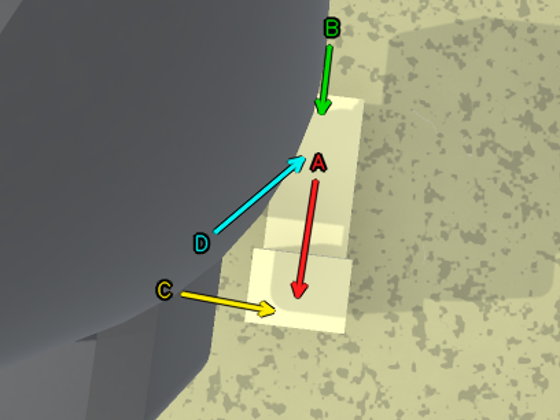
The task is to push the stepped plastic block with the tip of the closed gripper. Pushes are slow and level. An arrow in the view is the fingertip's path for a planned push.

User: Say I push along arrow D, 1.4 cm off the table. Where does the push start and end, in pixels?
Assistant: From (215, 231) to (302, 159)

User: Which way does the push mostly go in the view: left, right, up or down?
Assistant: right

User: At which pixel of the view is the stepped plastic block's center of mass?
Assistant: (307, 233)

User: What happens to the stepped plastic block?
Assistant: It slides, and turns clockwise by about 25° (seen from above).
